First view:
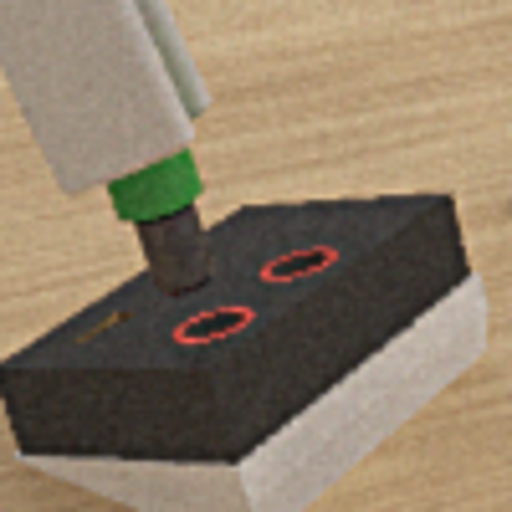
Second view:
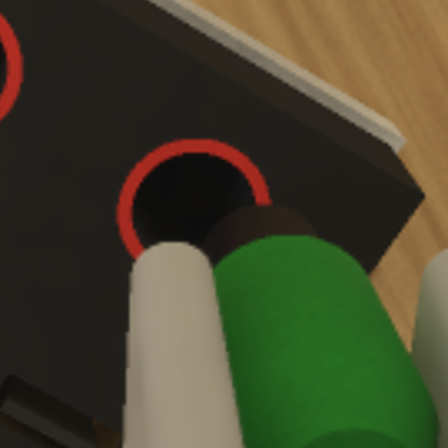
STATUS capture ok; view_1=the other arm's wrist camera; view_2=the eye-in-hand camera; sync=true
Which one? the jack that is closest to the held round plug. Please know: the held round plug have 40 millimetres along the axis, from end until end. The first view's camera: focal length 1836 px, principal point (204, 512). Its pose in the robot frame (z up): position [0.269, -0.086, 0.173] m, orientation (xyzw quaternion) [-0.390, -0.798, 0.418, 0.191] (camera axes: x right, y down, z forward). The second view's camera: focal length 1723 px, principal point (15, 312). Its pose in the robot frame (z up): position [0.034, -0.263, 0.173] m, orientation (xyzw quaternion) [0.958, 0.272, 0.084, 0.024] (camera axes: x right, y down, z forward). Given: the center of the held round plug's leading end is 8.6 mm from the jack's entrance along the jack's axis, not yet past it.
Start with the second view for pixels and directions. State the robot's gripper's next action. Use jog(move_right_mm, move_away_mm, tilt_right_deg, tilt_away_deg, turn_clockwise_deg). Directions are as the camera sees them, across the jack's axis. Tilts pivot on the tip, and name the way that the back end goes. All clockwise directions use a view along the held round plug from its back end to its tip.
jog(-4.0, -2.4, 0, -2, 0)
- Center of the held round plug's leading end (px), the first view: (188, 286)
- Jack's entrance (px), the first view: (213, 325)
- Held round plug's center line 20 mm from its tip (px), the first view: (147, 166)
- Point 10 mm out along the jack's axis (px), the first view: (196, 267)
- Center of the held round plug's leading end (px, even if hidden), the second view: (258, 255)
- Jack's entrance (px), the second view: (193, 212)
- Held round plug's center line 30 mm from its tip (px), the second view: (320, 420)
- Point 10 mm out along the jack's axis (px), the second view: (204, 250)
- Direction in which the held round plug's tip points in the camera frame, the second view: [-0.01, -0.39, 0.92]
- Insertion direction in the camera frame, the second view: [0.01, -0.36, 0.93]
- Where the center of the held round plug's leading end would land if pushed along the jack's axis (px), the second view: (246, 223)
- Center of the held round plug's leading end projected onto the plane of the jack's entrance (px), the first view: (204, 336)
